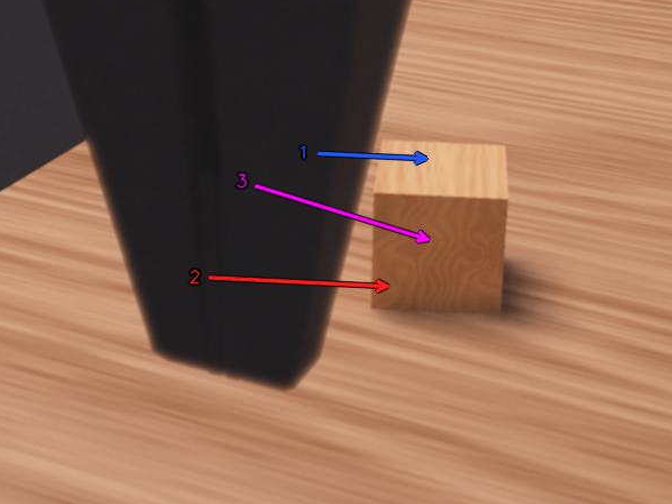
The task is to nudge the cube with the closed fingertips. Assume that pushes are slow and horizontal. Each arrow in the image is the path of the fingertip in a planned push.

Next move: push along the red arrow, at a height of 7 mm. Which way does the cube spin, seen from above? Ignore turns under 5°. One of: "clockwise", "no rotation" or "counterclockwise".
counterclockwise
